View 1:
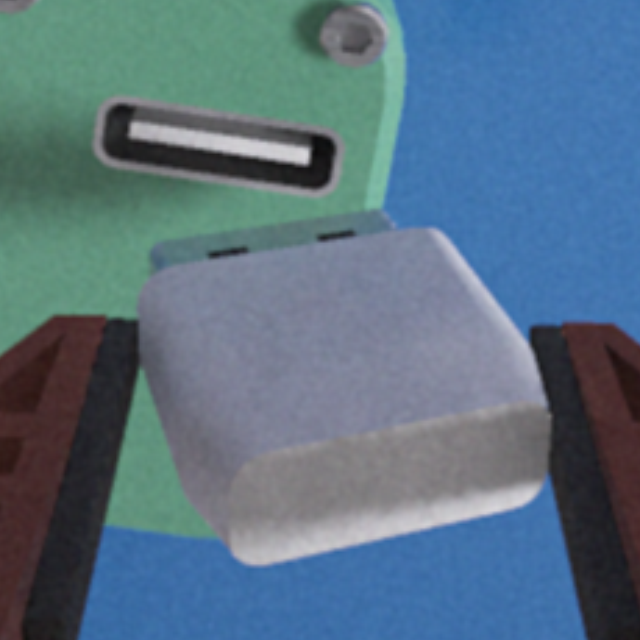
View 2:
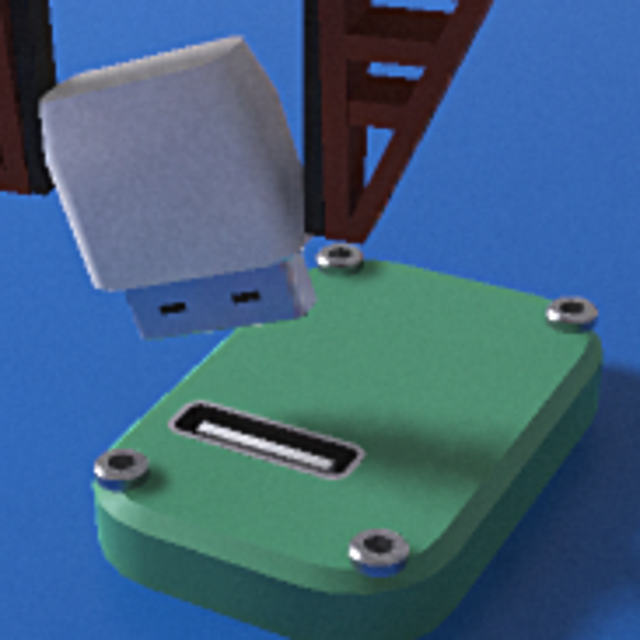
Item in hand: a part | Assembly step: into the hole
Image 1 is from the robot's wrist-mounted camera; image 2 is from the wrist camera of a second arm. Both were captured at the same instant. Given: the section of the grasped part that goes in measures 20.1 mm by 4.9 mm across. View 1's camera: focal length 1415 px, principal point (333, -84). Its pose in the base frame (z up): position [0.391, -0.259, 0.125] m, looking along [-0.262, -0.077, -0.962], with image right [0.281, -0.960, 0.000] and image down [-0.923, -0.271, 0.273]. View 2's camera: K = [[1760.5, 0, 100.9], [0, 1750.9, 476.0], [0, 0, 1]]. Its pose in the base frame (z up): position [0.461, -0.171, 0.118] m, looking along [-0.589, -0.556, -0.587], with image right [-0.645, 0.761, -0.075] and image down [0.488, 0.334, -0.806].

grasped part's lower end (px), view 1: (270, 249)
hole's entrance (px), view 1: (219, 146)
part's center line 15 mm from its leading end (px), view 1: (328, 357)
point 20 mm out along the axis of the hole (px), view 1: (198, 261)
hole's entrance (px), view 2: (264, 439)
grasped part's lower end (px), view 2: (228, 320)
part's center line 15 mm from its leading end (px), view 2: (182, 192)
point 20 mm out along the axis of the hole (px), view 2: (260, 277)
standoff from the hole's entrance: 12 mm
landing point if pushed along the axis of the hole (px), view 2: (231, 413)
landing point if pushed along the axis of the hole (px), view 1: (276, 182)
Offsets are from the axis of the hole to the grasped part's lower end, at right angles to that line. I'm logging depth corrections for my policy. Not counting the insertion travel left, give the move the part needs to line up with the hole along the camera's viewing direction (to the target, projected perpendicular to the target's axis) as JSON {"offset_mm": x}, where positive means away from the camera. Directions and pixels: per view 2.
{"offset_mm": -5}
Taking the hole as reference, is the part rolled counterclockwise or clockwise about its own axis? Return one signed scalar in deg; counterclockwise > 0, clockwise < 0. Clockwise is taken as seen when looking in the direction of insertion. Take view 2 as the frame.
8
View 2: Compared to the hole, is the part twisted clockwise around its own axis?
no
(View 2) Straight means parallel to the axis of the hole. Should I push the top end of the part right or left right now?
Right
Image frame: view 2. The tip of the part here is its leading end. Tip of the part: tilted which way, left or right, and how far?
16° to the right
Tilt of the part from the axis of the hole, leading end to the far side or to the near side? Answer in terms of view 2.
near side
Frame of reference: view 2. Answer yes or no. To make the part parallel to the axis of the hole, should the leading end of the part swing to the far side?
yes
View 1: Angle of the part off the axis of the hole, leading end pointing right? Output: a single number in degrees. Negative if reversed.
-19
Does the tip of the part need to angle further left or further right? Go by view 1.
Further right
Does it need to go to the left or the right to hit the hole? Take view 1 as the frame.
left
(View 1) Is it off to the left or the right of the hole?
right
